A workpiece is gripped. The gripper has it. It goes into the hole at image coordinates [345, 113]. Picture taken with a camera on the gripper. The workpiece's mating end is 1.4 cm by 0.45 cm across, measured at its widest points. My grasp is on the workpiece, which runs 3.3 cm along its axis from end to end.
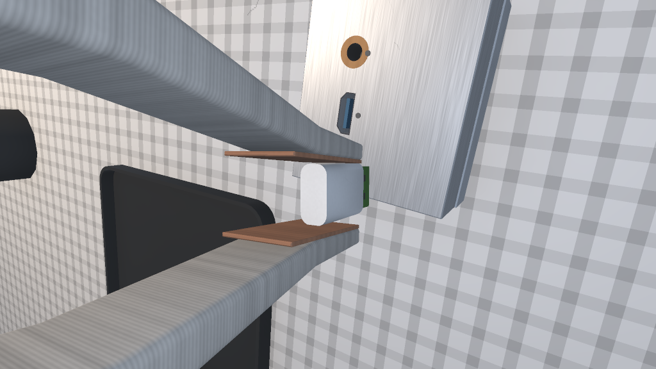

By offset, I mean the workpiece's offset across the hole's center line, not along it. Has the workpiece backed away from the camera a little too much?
No
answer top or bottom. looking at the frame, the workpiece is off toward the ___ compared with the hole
bottom
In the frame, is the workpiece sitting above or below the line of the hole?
Below
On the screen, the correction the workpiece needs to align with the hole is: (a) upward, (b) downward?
(a) upward
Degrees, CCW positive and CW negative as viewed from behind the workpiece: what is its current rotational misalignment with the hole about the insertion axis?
11°
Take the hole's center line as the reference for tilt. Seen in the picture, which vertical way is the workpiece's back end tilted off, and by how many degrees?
Up, 5°
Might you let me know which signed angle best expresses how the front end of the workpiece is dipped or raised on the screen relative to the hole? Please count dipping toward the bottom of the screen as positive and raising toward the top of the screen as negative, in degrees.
+5°
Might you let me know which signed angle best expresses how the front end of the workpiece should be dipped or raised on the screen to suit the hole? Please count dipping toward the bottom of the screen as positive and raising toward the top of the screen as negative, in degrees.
-5°
